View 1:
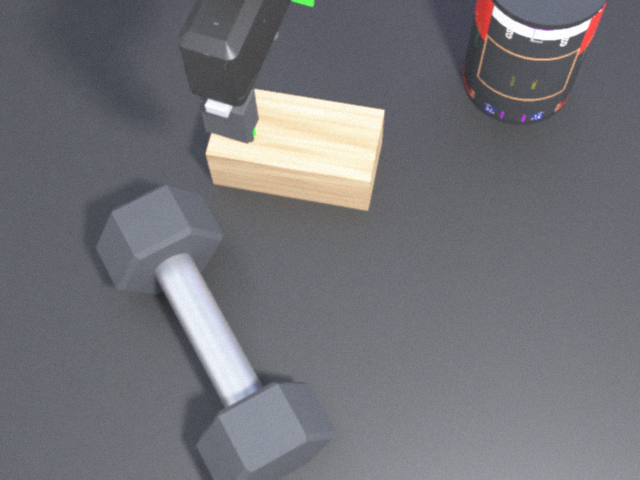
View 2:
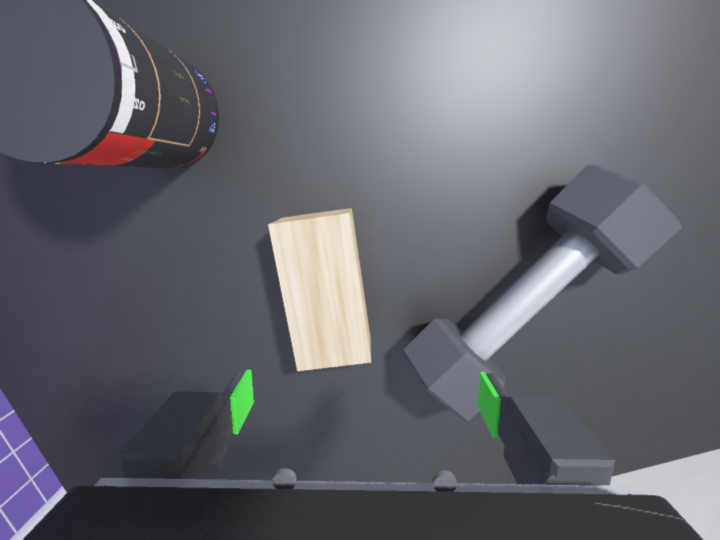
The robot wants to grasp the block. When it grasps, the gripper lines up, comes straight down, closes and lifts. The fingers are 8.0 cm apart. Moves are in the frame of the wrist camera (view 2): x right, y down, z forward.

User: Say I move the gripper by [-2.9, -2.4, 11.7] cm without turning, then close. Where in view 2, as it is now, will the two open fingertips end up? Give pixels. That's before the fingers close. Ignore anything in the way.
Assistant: [259, 295] and [378, 296]

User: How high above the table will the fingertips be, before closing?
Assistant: 3.6 cm

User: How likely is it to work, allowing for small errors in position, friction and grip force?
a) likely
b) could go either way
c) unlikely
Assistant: a

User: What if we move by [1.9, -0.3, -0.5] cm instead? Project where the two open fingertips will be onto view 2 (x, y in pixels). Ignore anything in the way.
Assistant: [304, 381] and [538, 383]

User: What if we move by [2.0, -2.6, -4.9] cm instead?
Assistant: [280, 338] and [641, 342]

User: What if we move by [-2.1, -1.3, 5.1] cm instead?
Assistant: [239, 327] and [401, 328]

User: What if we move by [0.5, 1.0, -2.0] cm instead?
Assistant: [247, 441] and [515, 444]

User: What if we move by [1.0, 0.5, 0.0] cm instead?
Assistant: [280, 400] and [506, 403]

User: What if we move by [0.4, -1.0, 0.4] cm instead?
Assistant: [265, 356] and [485, 358]

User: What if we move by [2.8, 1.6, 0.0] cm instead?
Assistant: [330, 432] and [557, 435]
